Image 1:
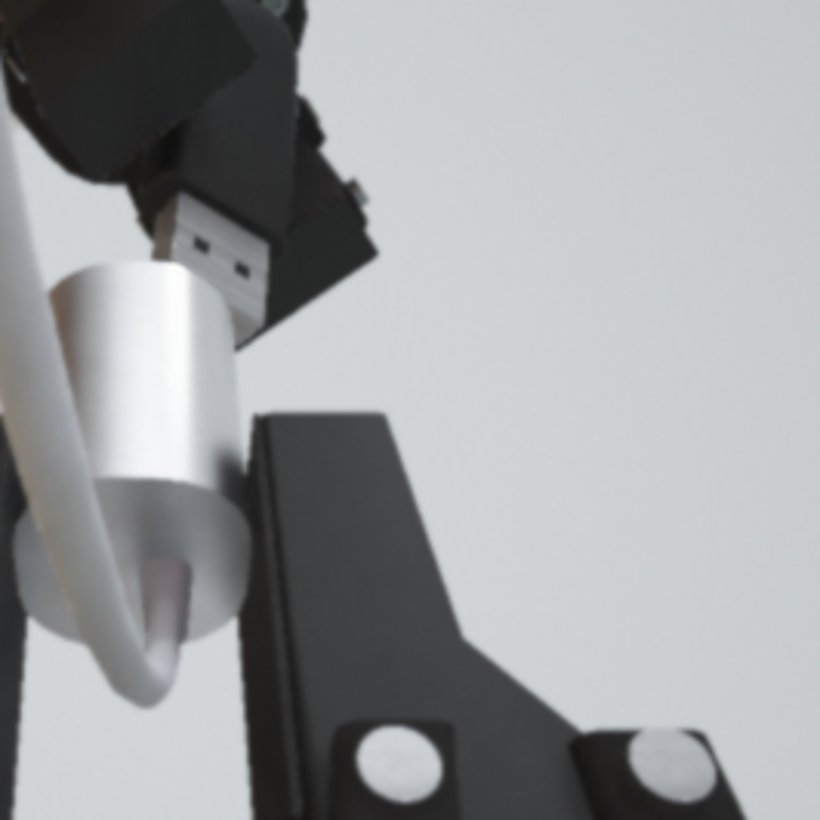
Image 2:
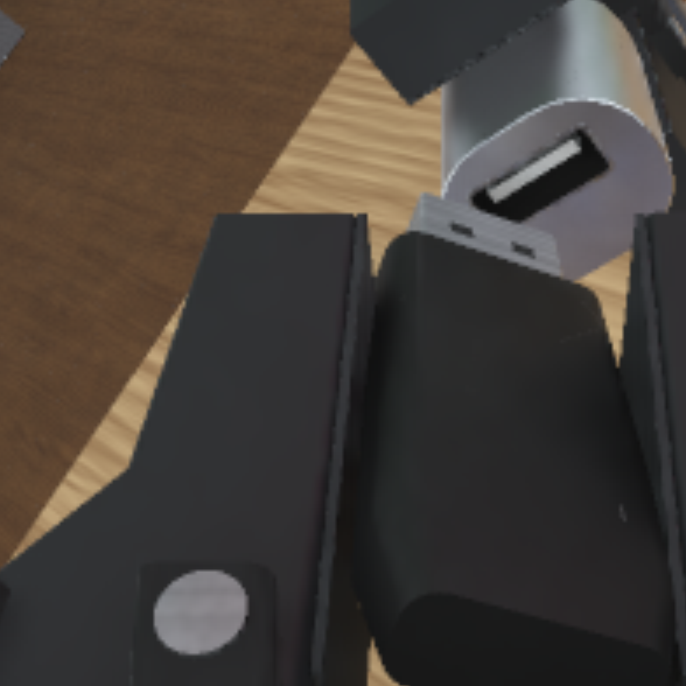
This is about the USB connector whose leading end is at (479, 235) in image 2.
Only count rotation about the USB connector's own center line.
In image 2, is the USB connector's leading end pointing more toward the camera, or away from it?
away

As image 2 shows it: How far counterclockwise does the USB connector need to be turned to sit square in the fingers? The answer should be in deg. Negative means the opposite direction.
+21

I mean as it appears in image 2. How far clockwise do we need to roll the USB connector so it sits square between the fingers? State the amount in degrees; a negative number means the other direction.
-21

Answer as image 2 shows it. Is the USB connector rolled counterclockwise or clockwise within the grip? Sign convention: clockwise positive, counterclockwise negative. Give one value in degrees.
+21
